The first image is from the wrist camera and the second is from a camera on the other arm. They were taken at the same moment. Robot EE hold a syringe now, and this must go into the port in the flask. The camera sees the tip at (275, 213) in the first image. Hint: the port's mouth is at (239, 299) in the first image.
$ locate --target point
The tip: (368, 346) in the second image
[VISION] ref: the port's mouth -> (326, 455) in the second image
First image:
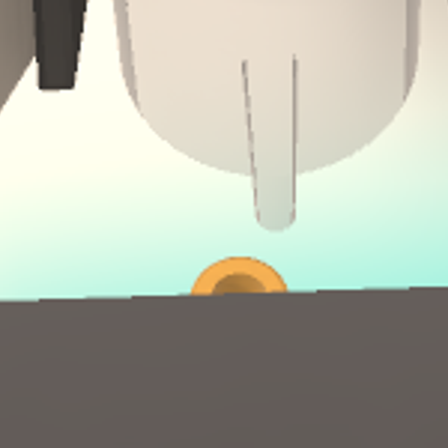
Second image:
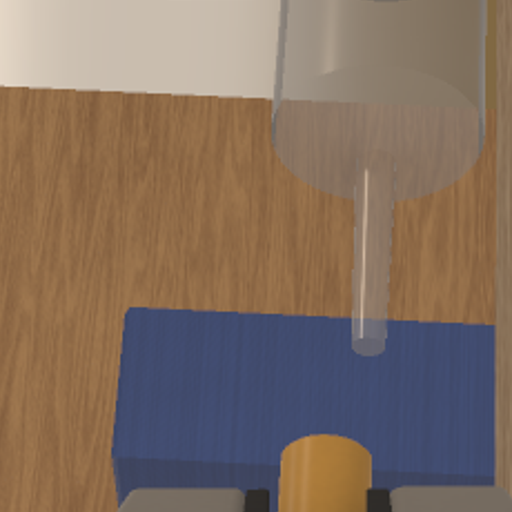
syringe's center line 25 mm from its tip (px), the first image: (268, 33)
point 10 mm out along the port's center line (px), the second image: (332, 357)
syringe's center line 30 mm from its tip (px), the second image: (379, 85)
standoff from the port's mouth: 11.8 mm
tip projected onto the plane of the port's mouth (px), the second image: (363, 461)
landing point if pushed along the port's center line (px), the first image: (278, 286)
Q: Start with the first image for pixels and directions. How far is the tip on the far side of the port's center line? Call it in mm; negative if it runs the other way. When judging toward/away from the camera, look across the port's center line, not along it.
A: 0.9
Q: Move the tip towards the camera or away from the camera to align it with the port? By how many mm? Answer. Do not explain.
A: towards, 0.9 mm
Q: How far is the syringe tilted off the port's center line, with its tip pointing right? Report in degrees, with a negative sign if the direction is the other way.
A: 0
